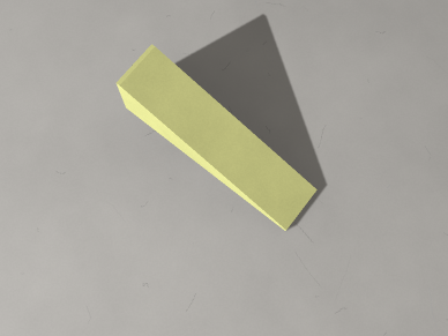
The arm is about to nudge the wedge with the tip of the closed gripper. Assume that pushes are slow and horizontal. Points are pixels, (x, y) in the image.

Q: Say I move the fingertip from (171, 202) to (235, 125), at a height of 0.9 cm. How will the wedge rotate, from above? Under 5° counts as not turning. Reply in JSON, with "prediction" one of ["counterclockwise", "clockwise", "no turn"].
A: {"prediction": "counterclockwise"}
